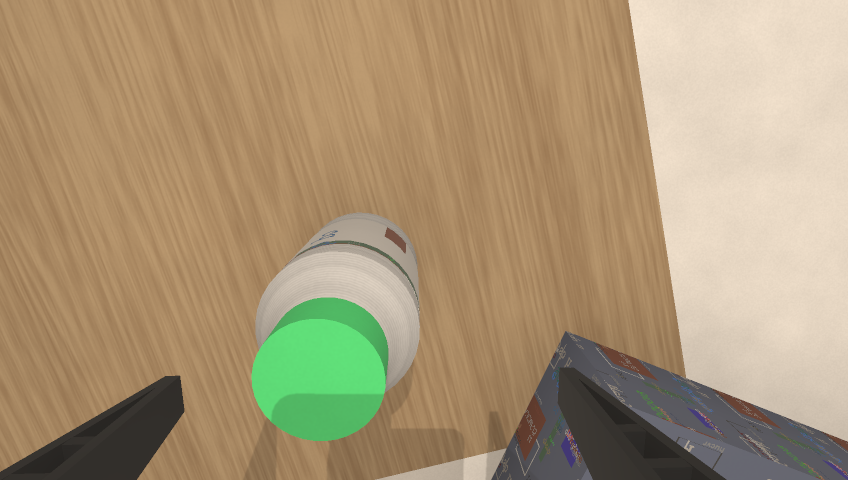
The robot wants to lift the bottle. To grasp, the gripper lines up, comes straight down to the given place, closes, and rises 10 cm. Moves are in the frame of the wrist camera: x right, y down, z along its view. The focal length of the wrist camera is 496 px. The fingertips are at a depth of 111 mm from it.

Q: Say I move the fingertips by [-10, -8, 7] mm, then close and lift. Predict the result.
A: It's held firmly, and lifts cleanly.

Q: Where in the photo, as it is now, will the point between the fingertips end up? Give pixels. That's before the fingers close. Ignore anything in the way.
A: [331, 346]

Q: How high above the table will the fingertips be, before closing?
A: 76 mm
